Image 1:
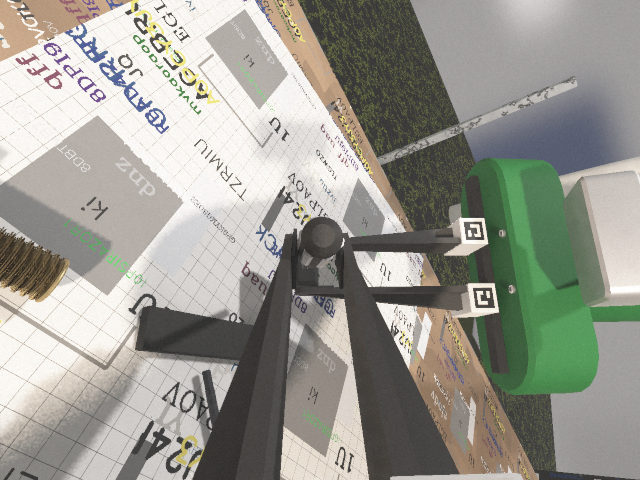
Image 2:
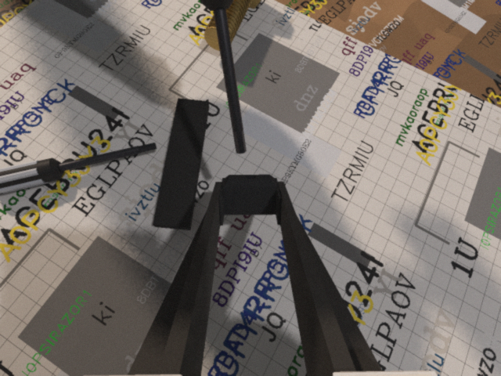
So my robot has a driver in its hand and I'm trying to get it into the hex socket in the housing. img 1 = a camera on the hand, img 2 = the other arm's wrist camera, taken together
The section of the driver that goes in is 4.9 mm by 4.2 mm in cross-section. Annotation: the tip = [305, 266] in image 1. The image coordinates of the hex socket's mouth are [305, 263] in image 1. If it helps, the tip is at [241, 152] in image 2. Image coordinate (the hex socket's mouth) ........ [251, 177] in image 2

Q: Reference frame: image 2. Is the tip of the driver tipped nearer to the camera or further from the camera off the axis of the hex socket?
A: further
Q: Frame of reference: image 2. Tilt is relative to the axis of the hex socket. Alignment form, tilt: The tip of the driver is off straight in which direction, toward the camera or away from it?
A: The tip is off straight by 4° away from the camera.
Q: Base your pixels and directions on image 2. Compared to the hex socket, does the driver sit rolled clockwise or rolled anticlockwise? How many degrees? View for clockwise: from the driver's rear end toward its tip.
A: Can't tell exactly from this view: probably between 2° clockwise and 26° anticlockwise. A closer look or another angle would help.
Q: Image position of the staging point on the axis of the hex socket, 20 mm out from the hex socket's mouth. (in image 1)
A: [305, 254]
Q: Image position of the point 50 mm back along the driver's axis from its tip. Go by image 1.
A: [311, 254]
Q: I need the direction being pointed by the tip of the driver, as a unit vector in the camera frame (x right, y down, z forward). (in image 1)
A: [-0.09, 0.16, 0.98]
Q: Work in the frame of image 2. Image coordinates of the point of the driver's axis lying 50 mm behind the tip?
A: [222, 29]
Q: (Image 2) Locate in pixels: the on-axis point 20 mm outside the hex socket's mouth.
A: [251, 133]
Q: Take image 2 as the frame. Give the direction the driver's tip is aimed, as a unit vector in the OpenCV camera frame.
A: [0.13, 0.91, 0.40]
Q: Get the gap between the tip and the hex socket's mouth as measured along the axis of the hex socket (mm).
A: 11.6 mm
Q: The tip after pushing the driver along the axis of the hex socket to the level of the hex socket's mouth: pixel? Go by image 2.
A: [241, 177]
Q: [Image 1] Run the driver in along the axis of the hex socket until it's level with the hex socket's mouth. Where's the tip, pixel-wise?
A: [305, 270]
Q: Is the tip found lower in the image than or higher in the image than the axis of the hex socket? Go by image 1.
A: lower
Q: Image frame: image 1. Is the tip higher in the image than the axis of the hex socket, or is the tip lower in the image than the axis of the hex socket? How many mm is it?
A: lower, 4.5 mm
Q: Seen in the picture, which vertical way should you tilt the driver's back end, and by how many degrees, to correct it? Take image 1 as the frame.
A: Up, 8°
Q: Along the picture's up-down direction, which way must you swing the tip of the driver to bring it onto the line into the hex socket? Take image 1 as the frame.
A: Downward
